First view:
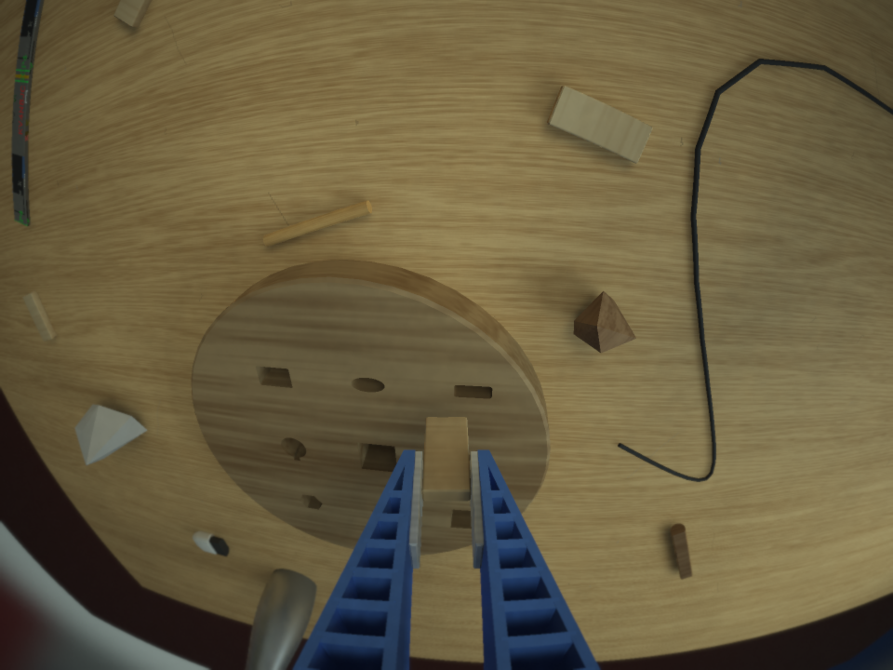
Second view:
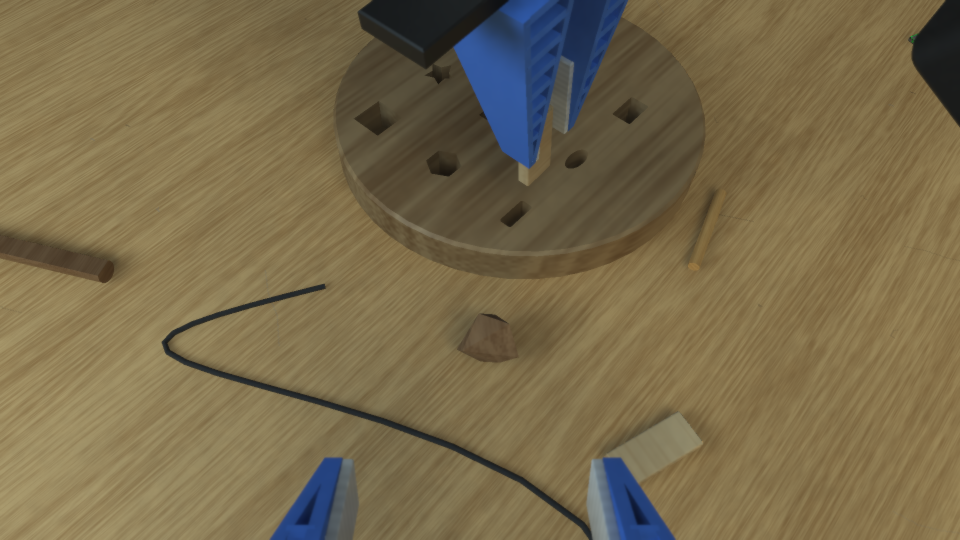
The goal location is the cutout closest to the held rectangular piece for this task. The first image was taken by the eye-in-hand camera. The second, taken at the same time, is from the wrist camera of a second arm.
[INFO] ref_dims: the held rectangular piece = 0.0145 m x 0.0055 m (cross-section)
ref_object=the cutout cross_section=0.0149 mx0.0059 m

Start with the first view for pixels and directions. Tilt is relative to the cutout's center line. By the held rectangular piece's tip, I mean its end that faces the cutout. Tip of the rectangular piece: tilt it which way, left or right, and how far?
5.8° to the right
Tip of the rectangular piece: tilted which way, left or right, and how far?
5.8° to the left
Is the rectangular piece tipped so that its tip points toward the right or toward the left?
Its tip points toward the left.
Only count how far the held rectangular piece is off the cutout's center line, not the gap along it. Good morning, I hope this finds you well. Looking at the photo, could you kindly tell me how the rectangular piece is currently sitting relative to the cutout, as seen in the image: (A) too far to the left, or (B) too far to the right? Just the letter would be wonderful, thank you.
A
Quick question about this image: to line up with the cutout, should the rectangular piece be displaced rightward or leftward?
It should be displaced rightward.
